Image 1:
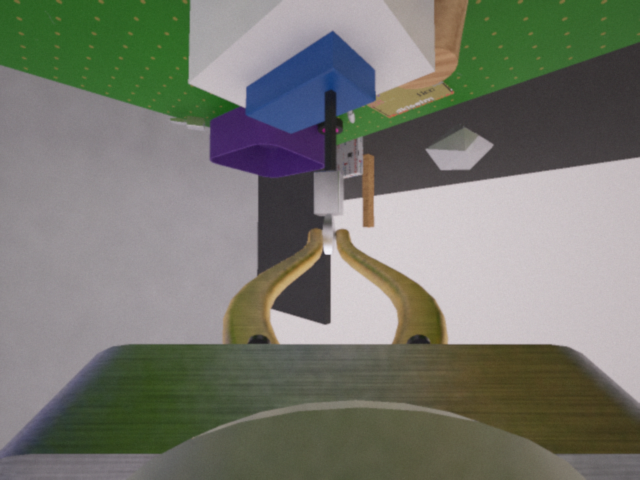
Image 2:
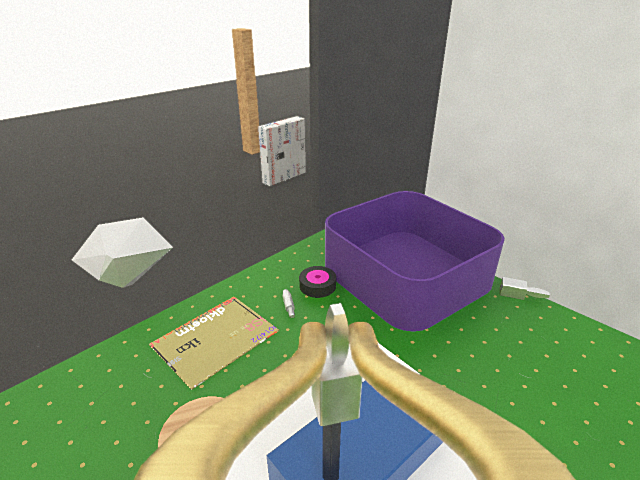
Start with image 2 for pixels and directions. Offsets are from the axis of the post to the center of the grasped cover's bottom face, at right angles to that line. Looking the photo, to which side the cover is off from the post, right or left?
Right
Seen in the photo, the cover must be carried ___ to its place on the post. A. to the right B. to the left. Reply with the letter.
B
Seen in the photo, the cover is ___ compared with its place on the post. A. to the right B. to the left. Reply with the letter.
A
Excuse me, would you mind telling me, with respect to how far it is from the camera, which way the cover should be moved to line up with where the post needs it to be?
Farther from the camera
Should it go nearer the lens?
No
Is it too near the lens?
Yes
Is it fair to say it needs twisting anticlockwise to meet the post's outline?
Yes
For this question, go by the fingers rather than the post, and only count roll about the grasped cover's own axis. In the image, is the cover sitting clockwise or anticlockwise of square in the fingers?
anticlockwise
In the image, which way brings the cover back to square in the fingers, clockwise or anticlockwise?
clockwise
